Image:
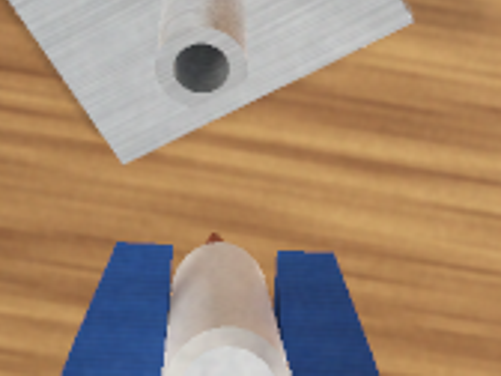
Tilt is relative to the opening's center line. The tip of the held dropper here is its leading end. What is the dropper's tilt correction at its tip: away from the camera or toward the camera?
The tip needs 32° toward the camera.
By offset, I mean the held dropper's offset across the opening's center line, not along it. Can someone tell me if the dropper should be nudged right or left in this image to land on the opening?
It should be nudged left.
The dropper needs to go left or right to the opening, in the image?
Left
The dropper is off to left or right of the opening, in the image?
Right
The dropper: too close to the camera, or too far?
Too far
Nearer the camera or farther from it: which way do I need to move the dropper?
Nearer the camera.
